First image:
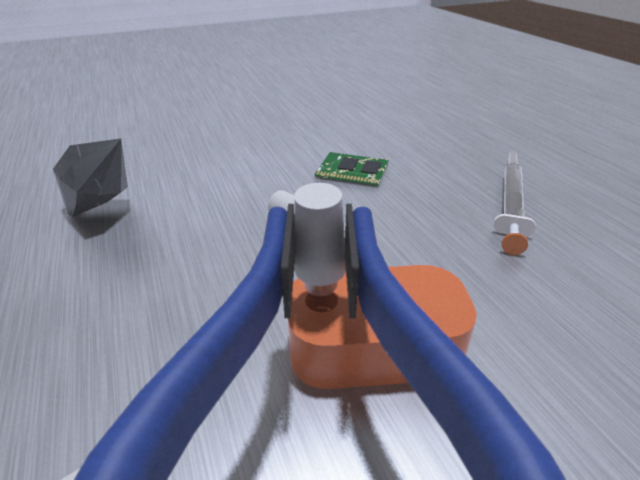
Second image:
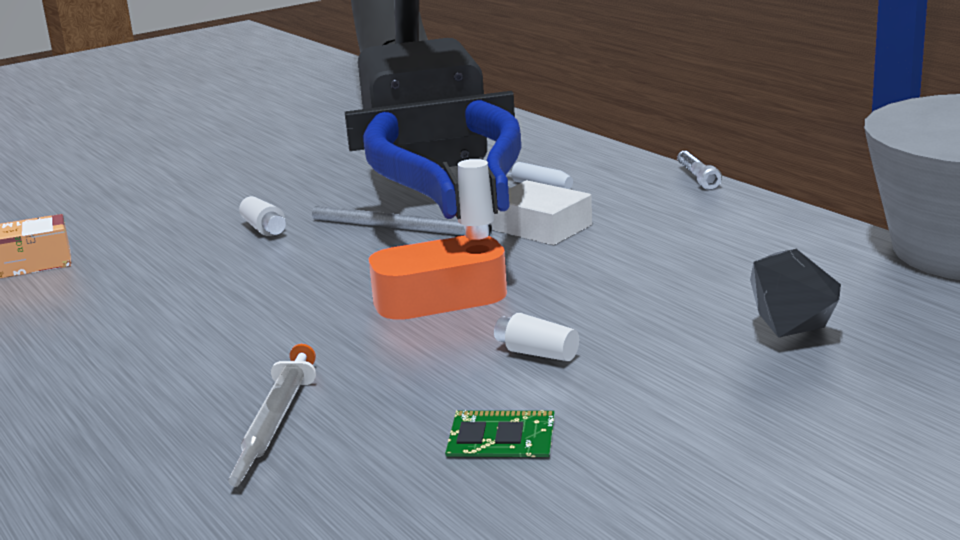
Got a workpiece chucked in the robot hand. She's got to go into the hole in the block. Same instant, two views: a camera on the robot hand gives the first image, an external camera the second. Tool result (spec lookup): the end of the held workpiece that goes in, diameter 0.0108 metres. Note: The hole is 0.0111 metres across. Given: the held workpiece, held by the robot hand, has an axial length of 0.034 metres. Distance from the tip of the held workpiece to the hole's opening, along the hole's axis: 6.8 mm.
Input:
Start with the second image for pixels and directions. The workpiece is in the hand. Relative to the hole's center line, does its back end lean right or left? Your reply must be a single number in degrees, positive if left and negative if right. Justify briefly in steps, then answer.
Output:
Tip at (476, 235)
30 mm back along its center line: (473, 172)
If it were straight, that would be at (472, 173)
The difference has a component of 0.7 px right
At about 2.24 px/mm, that's 0.7 / 2.24 = 0.3 mm
Its back end leans asin(0.3 / 30) = 1° that way, so its tip points left
Answer: -1

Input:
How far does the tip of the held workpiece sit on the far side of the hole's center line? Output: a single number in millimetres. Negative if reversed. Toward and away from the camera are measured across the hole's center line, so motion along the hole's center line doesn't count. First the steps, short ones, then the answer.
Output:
The second image: tip at (476, 235), hole at (477, 249)
The first image: tip at (321, 284), hole at (321, 300)
Let g be the gap along the axis, d the offset away from the second image's camera, and s the offset to the right in the second image
s ≈ 0.1 mm
In the second image it looks 6.3 mm out along the axis: 0.93 g + 0.38 d = 6.3
In the first image it looks 4.9 mm out along the axis: 0.71 g - 0.69 d + 0.12 s = 4.9
Solving: g = 6.8 mm, d = -0.1 mm
Answer: -0.1
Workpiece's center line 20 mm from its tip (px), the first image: (319, 236)
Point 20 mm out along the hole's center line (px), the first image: (321, 252)
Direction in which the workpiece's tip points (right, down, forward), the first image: [0.02, 0.78, 0.62]
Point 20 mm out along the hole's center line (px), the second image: (474, 208)
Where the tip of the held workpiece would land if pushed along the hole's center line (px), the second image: (477, 249)
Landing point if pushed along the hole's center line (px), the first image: (321, 299)
